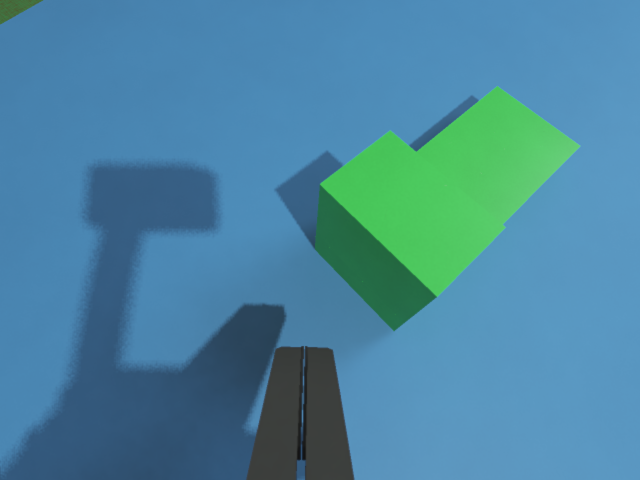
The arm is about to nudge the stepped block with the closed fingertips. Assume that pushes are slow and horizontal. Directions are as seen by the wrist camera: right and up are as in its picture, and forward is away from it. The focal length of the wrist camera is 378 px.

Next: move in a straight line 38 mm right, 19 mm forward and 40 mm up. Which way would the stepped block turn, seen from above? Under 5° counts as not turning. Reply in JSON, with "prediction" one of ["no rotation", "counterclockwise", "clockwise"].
{"prediction": "no rotation"}
